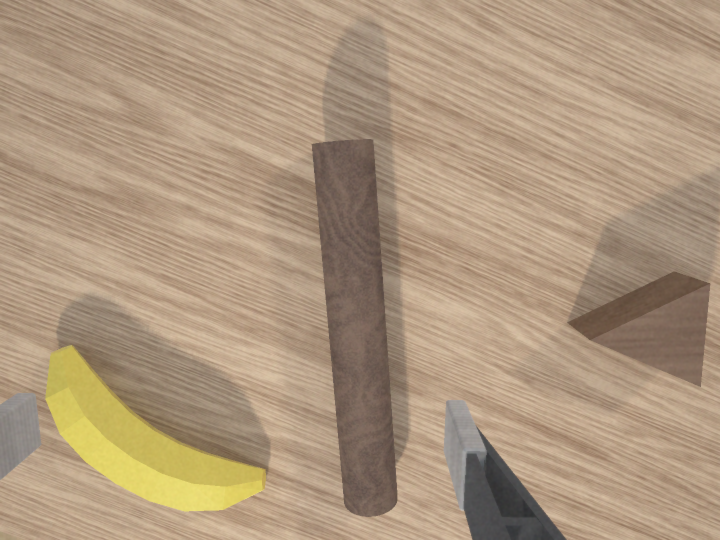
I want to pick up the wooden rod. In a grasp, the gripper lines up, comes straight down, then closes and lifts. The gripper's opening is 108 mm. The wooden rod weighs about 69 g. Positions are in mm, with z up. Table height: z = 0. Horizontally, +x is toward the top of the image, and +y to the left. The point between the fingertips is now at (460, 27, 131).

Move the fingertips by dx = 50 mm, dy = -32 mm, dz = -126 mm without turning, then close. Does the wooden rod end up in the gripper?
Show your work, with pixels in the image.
Open fingertips: (252, 201) and (475, 204)
Their height above the table: 6 mm
Way in: clear.
The fingers overlap it by 23 mm from their tips.
Width at the pads: 28 mm
Once gripped, the pads press on it head-on.
Weight: about 69 g
Center of mass: (357, 332), 63 mm horizontally from the middle of where it's gripped
The pads can hold that.
Answer: Yes.
